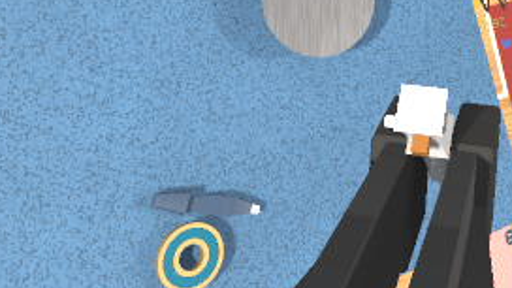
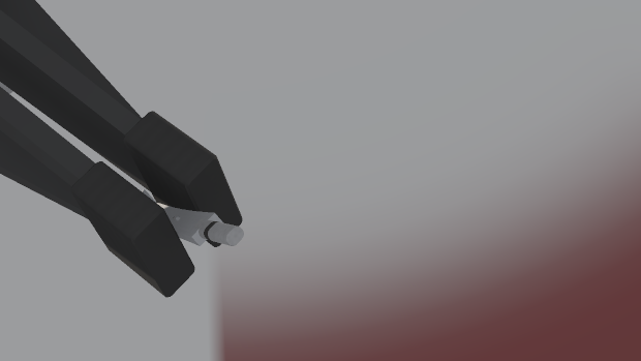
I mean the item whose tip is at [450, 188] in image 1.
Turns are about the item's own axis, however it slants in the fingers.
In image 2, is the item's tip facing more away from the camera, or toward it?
Toward
